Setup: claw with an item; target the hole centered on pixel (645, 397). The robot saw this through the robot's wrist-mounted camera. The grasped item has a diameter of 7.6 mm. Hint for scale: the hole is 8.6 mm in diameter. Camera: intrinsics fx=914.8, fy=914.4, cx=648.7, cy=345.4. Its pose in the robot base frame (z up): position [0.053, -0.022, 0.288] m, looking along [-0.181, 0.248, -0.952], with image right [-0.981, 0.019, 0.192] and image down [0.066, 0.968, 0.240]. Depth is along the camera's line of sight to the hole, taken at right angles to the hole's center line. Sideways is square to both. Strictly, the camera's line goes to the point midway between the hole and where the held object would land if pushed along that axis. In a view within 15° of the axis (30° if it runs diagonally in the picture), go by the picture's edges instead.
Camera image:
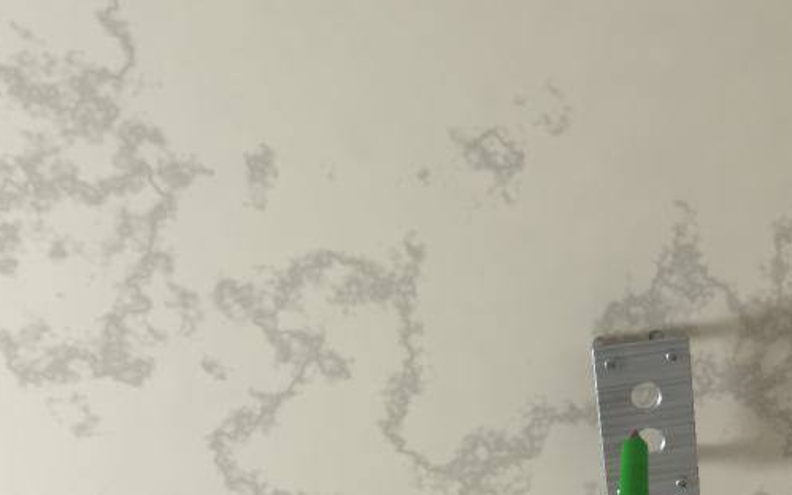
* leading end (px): (635, 430)
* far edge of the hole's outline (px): (651, 408)
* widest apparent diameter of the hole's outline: 28 px
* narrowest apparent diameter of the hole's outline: 26 px
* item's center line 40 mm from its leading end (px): (634, 486)
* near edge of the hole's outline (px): (638, 385)
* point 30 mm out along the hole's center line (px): (665, 429)
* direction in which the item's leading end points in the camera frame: [-0.01, -0.28, 0.96]
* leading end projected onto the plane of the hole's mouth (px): (632, 425)

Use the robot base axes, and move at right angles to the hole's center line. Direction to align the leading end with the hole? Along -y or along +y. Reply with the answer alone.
-y

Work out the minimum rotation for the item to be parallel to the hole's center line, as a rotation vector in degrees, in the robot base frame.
[2, -11, 0]

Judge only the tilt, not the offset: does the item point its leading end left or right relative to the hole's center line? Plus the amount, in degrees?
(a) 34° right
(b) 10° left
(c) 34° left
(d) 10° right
d

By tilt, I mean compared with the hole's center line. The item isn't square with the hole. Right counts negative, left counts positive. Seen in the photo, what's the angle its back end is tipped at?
10°

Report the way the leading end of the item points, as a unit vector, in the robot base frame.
[-0.19, -0.03, -0.98]

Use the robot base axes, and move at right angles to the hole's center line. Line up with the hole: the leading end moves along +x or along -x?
-x

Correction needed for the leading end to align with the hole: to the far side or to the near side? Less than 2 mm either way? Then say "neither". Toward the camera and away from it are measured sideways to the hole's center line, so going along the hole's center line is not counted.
near side

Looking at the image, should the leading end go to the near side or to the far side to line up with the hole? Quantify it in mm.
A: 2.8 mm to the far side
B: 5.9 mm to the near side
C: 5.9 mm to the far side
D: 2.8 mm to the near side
B
